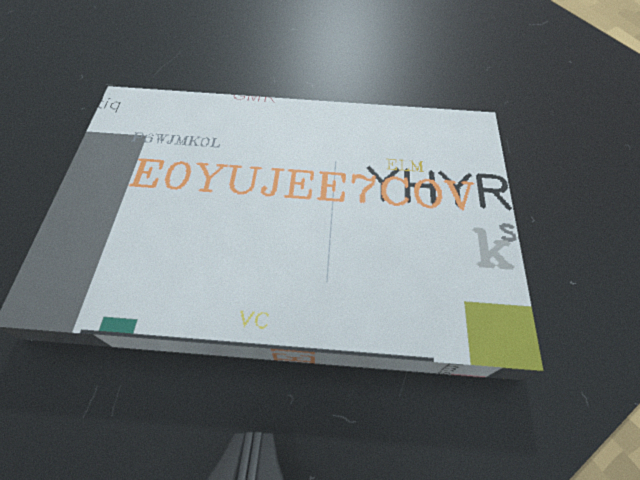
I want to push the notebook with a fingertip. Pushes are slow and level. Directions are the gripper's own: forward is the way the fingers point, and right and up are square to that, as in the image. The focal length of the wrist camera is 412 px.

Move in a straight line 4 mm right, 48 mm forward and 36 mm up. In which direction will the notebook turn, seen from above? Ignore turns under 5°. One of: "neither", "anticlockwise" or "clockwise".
neither

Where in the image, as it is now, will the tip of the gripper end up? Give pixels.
(282, 234)

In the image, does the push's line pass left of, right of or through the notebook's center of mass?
Through it
